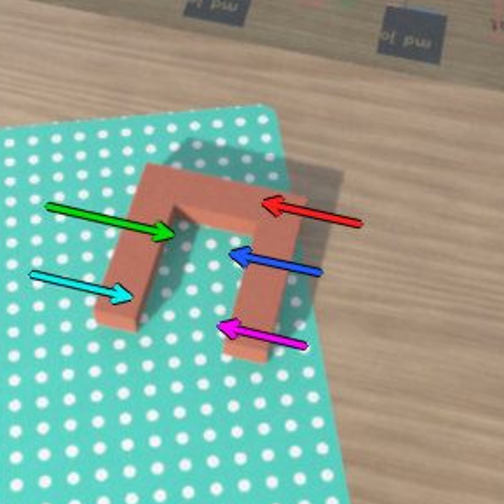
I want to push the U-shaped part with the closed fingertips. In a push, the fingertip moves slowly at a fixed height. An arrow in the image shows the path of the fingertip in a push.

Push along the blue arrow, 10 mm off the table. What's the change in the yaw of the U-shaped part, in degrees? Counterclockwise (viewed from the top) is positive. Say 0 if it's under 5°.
0
